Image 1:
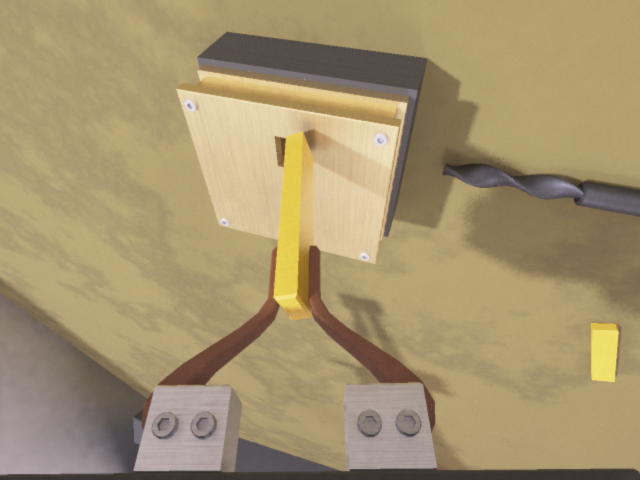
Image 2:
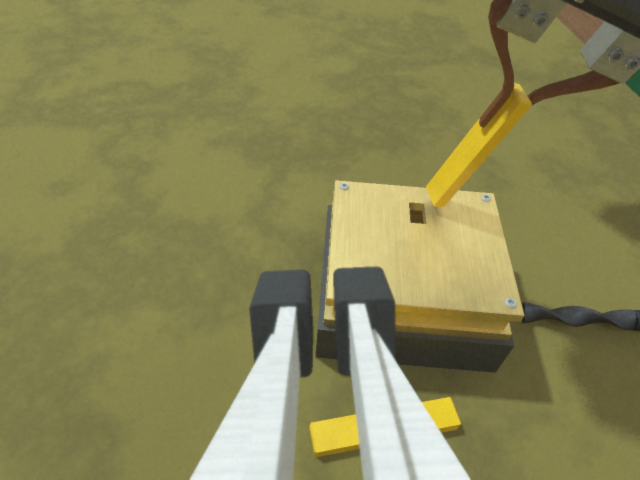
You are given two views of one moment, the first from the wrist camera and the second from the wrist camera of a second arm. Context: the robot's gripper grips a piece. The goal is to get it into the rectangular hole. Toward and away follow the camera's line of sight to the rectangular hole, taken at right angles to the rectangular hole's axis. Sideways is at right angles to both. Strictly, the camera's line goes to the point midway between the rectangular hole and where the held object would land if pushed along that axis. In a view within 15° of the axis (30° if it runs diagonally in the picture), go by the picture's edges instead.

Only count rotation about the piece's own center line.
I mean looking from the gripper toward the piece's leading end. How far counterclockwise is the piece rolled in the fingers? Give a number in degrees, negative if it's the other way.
16
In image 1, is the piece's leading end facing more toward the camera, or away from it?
Away
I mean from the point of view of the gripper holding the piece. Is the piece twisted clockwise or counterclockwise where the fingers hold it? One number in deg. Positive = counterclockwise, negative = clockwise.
16
